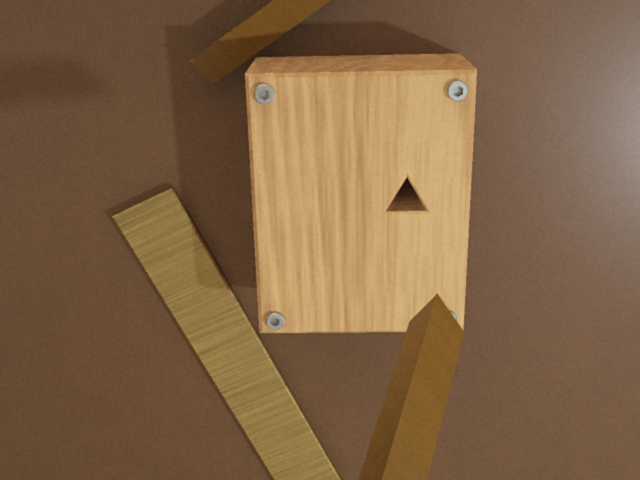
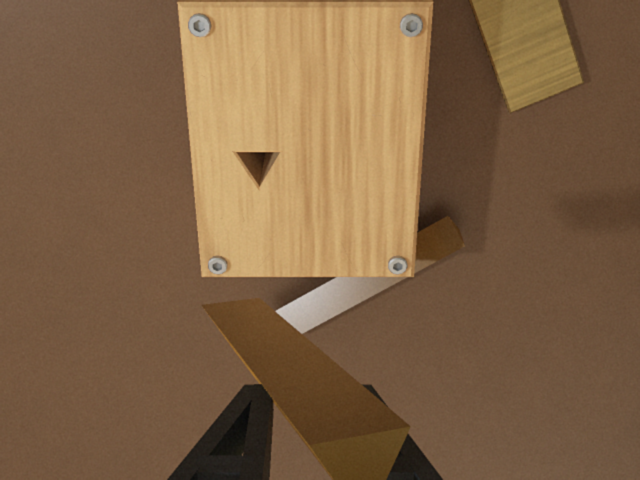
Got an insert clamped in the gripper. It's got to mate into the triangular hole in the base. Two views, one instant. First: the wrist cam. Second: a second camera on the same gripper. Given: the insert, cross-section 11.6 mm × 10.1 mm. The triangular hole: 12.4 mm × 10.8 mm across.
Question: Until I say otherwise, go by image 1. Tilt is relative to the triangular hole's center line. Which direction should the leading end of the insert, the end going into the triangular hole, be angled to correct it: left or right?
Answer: left
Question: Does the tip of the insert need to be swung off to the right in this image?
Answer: No.
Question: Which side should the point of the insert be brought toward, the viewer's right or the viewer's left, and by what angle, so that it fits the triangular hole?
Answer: The viewer's left, 22.5°
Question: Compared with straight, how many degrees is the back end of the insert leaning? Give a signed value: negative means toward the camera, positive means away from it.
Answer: +16.6°
